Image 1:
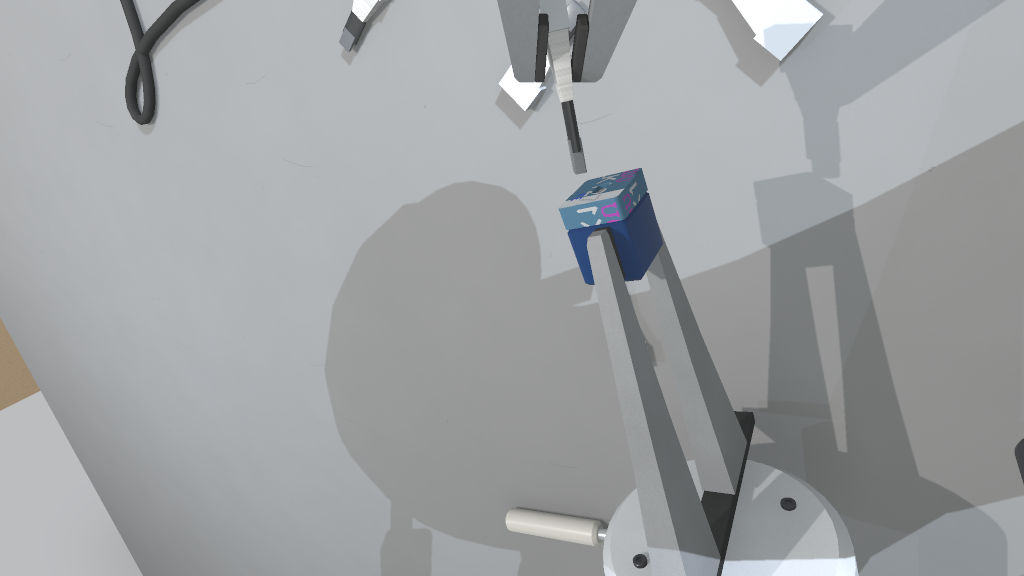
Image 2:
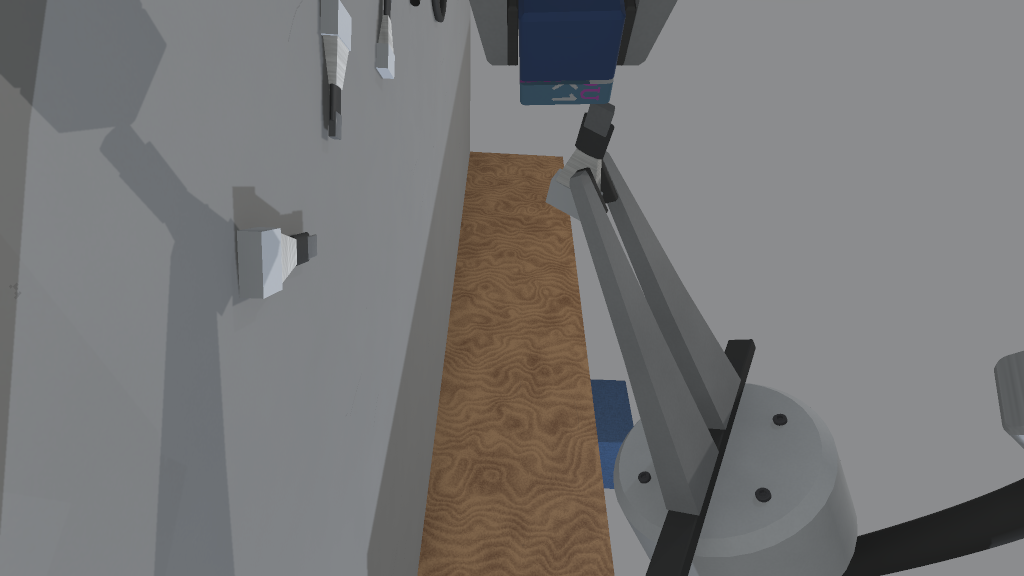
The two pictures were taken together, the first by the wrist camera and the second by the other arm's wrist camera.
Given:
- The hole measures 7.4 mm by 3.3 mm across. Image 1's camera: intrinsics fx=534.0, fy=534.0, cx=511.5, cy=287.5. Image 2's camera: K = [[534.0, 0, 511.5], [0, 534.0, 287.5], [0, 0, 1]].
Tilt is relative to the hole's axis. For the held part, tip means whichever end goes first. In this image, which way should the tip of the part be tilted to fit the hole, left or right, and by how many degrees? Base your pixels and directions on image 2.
Left, 7 degrees
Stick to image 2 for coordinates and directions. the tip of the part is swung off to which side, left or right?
right
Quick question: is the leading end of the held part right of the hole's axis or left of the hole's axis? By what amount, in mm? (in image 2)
11.0 mm right
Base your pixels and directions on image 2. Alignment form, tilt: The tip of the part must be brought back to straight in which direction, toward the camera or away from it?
The tip must be brought back 6° toward the camera.
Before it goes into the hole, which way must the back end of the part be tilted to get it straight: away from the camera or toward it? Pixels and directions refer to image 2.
The back end must be tilted 6° away from the camera.
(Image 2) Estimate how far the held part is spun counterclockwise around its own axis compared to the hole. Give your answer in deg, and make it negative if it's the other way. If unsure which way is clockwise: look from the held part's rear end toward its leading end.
+31
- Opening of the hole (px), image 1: [600, 187]
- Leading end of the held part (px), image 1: [579, 172]
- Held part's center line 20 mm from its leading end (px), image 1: [564, 87]
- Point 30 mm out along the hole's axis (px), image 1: [564, 75]
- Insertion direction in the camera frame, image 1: [0.36, 0.86, 0.36]
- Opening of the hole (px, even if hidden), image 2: [563, 77]
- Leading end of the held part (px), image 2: [604, 104]
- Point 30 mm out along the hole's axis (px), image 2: [557, 155]
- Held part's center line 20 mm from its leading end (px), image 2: [586, 159]
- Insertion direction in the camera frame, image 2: [-0.03, -0.41, -0.91]
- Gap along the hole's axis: 8.2 mm
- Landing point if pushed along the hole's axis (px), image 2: [608, 80]
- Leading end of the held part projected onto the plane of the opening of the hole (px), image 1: [590, 202]
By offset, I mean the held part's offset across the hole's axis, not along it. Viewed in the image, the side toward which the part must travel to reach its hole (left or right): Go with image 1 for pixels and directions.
Right
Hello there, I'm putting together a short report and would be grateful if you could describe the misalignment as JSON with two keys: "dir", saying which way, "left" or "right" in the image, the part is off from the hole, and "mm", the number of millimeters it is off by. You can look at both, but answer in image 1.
{"dir": "left", "mm": 3.7}
